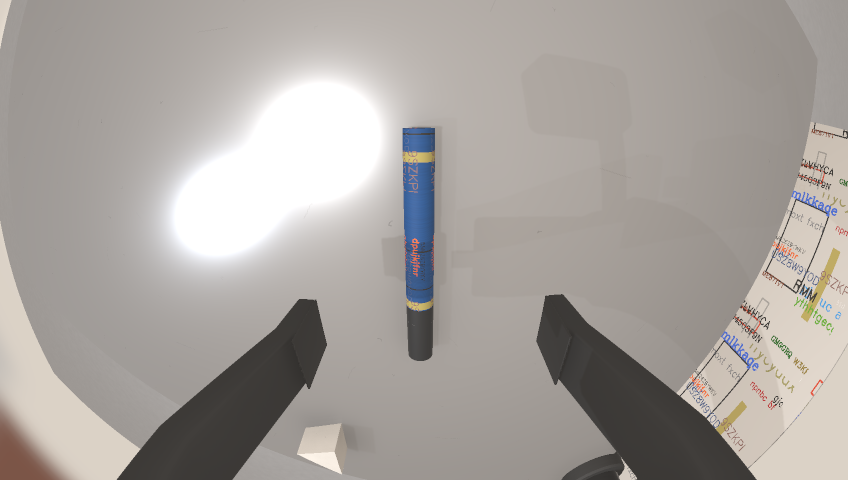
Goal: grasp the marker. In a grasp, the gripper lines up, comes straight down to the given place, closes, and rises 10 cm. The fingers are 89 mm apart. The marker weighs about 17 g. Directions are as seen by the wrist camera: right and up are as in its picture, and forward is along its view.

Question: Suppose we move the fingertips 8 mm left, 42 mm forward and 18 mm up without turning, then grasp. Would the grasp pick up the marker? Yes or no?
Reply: No

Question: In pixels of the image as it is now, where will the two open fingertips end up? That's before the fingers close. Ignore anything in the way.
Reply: [332, 269] and [500, 266]

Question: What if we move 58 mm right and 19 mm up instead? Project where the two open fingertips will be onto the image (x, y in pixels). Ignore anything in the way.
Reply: [466, 279] and [650, 268]

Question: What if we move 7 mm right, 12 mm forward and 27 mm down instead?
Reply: [347, 372] and [540, 367]
